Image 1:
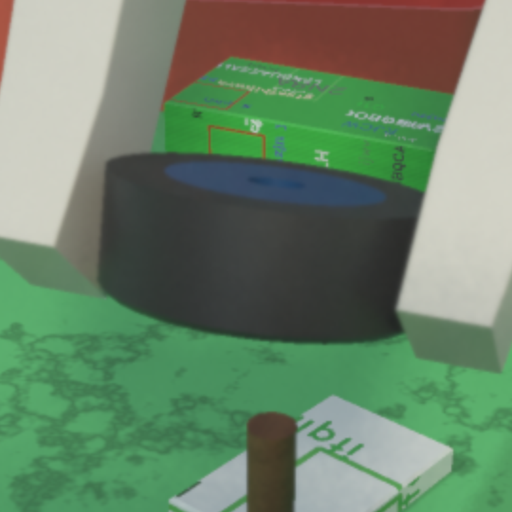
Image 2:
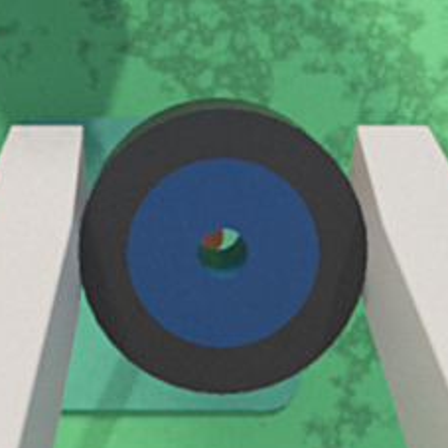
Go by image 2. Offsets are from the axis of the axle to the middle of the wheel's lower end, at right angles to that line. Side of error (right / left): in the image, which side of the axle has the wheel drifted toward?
Right
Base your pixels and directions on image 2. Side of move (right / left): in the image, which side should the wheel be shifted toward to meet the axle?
Left
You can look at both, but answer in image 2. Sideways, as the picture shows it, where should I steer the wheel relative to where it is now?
Further left
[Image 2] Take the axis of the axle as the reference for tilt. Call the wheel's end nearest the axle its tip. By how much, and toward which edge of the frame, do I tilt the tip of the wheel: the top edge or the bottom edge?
15.3° toward the bottom edge
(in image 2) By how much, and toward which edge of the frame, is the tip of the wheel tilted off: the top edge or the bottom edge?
15.3° toward the top edge
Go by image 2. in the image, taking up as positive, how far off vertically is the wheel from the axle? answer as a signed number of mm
+1 mm
